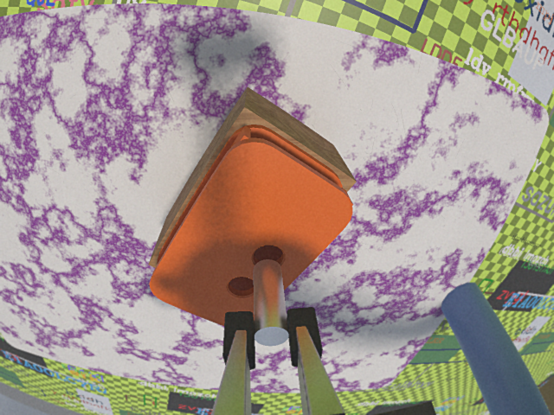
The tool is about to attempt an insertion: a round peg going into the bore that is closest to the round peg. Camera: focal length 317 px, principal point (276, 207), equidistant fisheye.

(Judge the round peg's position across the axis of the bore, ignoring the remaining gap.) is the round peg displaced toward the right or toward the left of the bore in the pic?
toward the left
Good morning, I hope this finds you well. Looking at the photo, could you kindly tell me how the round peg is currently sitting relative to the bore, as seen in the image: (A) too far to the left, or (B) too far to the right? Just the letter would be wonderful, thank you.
A
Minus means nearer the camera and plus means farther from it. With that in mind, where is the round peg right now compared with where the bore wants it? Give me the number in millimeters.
+3.8 mm
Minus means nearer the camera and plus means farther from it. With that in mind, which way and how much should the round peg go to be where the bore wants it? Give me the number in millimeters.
-3.8 mm
